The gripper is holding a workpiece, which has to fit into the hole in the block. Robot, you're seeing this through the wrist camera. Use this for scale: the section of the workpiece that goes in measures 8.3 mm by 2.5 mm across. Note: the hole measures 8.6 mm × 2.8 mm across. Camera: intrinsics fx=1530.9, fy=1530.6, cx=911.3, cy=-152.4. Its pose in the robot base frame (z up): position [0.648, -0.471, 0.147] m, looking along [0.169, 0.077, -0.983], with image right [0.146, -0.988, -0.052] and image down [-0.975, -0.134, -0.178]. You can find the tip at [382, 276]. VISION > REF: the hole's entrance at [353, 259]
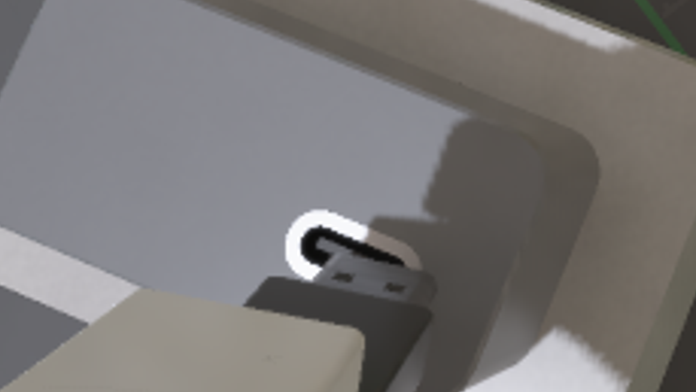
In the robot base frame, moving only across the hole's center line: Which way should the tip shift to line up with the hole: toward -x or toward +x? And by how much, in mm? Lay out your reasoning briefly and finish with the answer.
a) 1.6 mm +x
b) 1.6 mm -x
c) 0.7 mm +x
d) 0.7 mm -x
Move toward the bottom of the picture ≈ -1.6 mm, along [-0.93, -0.36, 0.00]
Move further from the camera ≈ 2.3 mm, along [-0.36, 0.93, 0.00]
x: -1.6 × -0.93 + 2.3 × -0.36 = 0.7 mm
Final answer: c
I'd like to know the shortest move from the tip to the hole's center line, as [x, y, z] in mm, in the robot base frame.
[0.7, 2.8, 0.0]
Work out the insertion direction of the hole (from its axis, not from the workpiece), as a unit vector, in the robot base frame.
[0.00, 0.00, -1.00]
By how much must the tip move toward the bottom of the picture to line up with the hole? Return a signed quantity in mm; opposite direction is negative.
-1.6
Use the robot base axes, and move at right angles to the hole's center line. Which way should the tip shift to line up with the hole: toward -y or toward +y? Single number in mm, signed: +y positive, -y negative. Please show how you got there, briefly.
Move toward the bottom of the picture ≈ -1.6 mm, along [-0.93, -0.36, 0.00]
Move further from the camera ≈ 2.3 mm, along [-0.36, 0.93, 0.00]
y: -1.6 × -0.36 + 2.3 × 0.93 = 2.7 mm
Final answer: 2.7
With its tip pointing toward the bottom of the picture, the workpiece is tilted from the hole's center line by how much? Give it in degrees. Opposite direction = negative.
-22
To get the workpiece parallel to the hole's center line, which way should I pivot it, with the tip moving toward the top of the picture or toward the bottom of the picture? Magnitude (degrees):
22 degrees down
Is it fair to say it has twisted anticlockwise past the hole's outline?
Yes
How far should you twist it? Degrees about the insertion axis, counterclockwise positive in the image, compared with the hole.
-8
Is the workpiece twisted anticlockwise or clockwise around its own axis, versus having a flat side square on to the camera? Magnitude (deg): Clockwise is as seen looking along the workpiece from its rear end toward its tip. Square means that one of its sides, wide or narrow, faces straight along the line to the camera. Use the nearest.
24 degrees anticlockwise
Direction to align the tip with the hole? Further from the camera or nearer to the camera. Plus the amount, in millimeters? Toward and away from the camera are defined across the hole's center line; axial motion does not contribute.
2.3 mm further
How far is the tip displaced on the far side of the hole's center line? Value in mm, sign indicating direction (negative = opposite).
-2.3
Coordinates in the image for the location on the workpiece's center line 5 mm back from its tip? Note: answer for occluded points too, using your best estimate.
[357, 310]
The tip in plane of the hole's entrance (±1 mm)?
Yes
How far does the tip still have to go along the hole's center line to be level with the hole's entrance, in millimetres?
0.9 mm
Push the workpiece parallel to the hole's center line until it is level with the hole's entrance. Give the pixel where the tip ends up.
[387, 275]
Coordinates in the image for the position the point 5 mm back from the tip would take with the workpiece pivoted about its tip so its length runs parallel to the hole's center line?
[354, 283]
